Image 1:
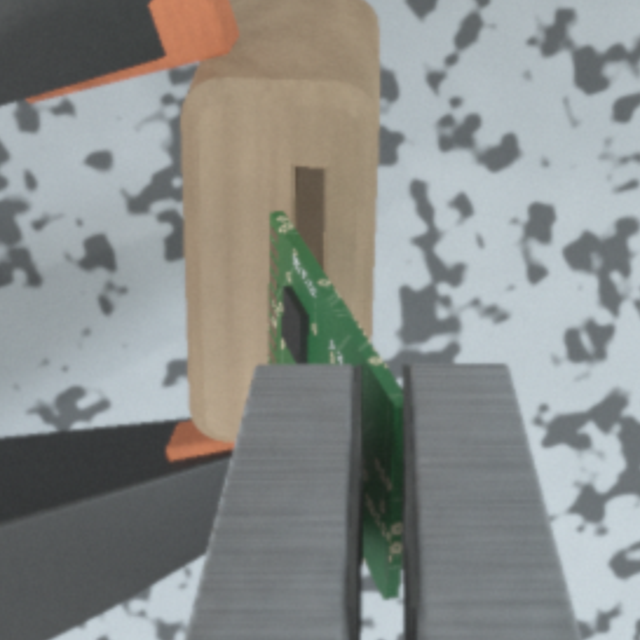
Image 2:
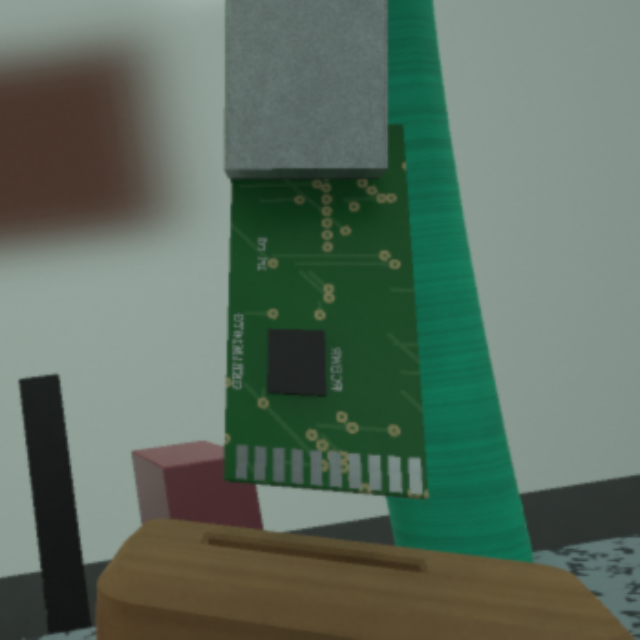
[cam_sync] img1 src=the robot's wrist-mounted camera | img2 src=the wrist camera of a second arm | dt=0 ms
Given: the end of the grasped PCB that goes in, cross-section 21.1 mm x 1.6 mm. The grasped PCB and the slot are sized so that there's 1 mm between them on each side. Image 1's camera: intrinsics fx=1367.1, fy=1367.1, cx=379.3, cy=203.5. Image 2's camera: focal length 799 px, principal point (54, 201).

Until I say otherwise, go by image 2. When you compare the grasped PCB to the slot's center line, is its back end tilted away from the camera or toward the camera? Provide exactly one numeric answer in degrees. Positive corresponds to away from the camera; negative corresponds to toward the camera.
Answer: 18

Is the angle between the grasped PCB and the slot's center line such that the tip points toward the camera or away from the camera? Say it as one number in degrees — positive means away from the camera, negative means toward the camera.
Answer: -18

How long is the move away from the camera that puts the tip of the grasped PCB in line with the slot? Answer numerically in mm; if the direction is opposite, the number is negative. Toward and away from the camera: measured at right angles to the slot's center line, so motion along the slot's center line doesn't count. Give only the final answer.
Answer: 3.7

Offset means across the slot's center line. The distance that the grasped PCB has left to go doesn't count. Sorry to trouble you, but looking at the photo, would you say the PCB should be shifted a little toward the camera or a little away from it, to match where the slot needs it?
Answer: away

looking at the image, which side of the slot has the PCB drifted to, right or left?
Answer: right

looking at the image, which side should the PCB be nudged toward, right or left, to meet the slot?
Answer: left

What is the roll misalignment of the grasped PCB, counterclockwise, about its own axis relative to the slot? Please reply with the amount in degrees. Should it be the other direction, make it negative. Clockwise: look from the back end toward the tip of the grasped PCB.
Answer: -1
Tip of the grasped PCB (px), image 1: (274, 292)
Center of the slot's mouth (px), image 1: (308, 255)
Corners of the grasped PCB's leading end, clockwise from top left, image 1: (269, 211), (283, 210), (279, 368), (267, 370)
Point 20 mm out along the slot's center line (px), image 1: (300, 333)
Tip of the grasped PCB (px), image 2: (322, 490)
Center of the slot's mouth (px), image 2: (310, 551)
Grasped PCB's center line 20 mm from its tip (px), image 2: (318, 313)
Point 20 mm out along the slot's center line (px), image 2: (310, 372)
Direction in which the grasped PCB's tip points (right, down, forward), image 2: [-0.11, 0.91, -0.39]
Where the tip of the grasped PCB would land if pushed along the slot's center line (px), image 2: (322, 563)
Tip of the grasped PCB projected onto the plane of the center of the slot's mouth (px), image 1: (279, 263)

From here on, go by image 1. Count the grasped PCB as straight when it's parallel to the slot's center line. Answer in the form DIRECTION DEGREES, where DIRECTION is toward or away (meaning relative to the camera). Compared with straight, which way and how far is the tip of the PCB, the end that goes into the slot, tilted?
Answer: away 3

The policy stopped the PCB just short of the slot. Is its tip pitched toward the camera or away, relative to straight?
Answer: Its tip is pitched away from the camera.
